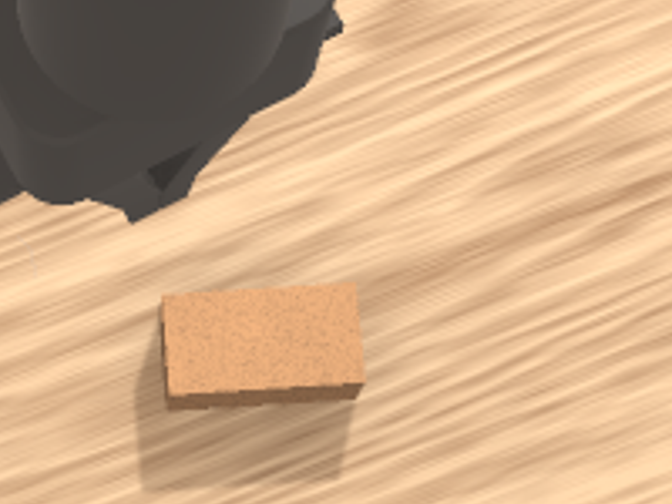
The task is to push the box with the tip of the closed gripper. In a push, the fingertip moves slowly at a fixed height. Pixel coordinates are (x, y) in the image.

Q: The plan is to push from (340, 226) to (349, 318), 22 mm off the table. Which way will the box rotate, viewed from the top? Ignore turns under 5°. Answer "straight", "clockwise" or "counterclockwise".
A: clockwise

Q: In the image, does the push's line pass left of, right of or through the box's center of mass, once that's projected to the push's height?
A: Right of it

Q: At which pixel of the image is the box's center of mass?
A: (259, 347)

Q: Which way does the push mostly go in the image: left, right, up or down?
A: down
